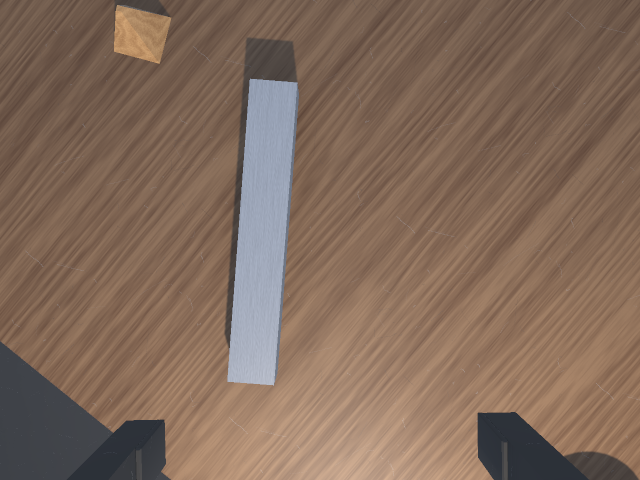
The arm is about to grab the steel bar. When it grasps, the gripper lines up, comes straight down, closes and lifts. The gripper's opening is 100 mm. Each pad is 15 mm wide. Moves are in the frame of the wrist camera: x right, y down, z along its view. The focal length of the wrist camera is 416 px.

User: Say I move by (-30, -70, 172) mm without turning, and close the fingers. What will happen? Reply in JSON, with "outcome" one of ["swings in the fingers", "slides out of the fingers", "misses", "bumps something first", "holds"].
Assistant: {"outcome": "holds"}

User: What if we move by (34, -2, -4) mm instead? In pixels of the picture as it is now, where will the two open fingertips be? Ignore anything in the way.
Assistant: (269, 440) and (589, 433)

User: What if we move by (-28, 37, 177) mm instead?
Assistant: (215, 376) and (349, 373)

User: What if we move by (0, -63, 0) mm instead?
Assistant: (165, 244) and (477, 238)

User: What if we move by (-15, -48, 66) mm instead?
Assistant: (185, 274) and (393, 270)
